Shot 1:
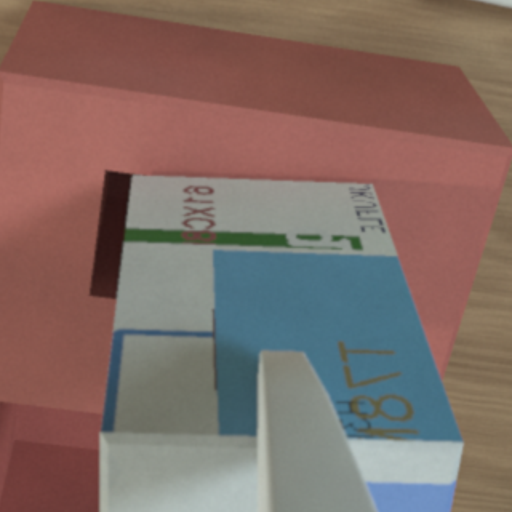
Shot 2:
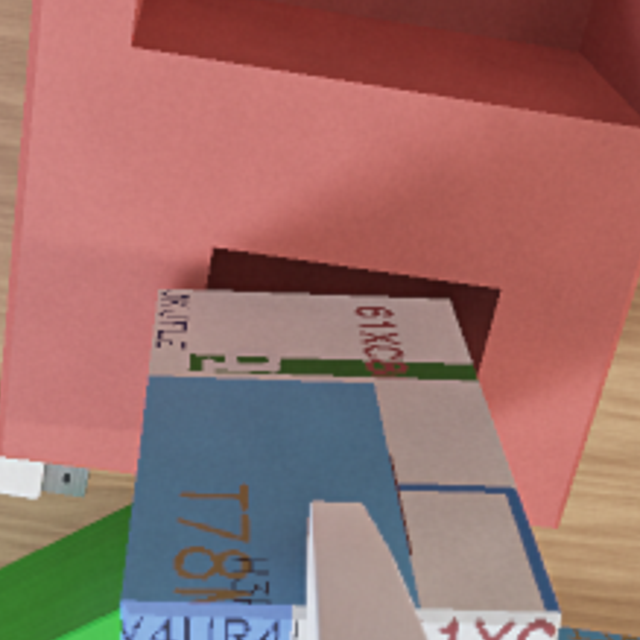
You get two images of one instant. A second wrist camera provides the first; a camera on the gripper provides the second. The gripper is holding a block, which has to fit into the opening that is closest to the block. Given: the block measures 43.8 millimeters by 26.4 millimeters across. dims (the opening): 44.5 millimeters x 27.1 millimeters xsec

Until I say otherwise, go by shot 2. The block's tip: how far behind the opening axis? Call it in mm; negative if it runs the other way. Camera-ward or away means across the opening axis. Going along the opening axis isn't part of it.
1.8
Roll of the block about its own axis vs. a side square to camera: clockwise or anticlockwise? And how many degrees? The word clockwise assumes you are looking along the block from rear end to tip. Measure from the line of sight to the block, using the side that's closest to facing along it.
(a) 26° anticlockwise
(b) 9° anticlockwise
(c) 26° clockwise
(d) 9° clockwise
d
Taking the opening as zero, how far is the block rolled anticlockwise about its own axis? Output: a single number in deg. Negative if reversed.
7
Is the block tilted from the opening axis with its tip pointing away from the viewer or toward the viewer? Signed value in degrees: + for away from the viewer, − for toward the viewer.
0
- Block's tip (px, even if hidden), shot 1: (248, 241)
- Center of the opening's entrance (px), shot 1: (212, 250)
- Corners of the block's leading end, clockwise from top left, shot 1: (138, 178), (365, 186), (351, 300), (136, 293)
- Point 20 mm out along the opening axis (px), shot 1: (214, 304)
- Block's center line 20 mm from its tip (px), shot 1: (253, 295)
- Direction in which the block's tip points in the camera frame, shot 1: [-0.02, -0.46, 0.89]
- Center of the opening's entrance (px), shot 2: (341, 347)
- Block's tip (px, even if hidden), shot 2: (298, 369)
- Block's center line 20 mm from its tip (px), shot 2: (305, 434)
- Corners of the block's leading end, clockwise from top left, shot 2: (165, 292), (441, 302), (424, 441), (162, 432)
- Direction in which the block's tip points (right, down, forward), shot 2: [-0.02, -0.46, 0.89]
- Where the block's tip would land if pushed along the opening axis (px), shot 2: (298, 363)
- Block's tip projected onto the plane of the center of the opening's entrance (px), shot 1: (247, 237)
